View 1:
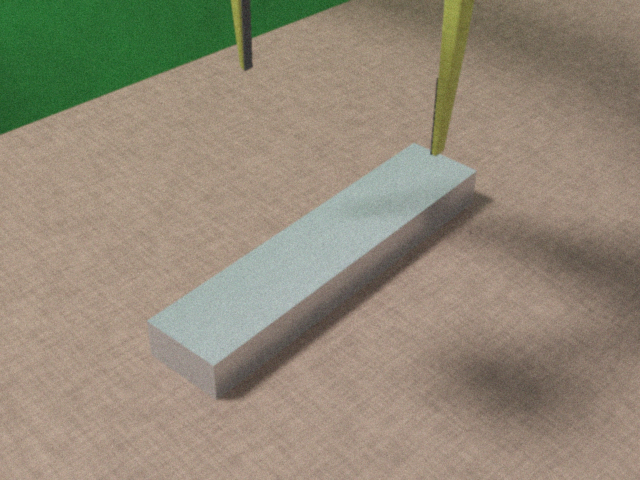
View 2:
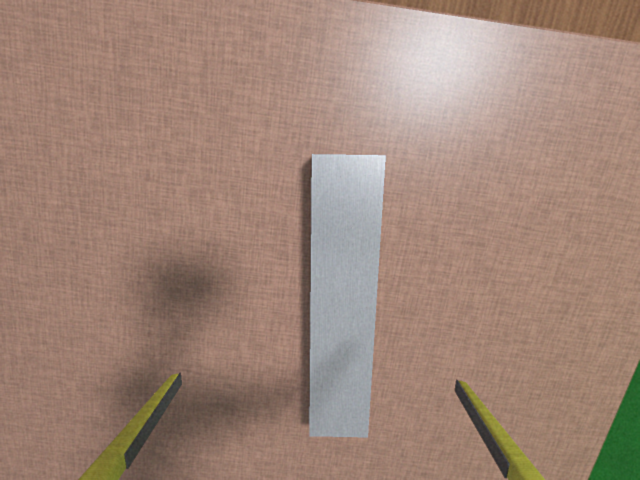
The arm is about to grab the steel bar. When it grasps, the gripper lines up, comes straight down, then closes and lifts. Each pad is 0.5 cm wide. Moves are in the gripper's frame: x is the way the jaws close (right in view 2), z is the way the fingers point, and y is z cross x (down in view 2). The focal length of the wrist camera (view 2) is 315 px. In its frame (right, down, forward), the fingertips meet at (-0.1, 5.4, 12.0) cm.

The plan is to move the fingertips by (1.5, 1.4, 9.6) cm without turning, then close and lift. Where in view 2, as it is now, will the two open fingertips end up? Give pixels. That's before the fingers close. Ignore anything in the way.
(265, 302) and (416, 306)

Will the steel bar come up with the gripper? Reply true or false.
true

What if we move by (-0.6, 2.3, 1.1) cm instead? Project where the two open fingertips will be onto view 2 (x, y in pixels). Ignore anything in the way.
(183, 406) and (424, 412)

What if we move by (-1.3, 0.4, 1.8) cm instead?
(169, 357) and (407, 363)

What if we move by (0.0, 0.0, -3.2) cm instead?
(133, 452) and (500, 461)

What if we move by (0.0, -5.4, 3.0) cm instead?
(201, 225) and (442, 230)

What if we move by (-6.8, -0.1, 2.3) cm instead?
(54, 339) and (283, 344)

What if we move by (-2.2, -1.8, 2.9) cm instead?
(158, 300) and (386, 306)
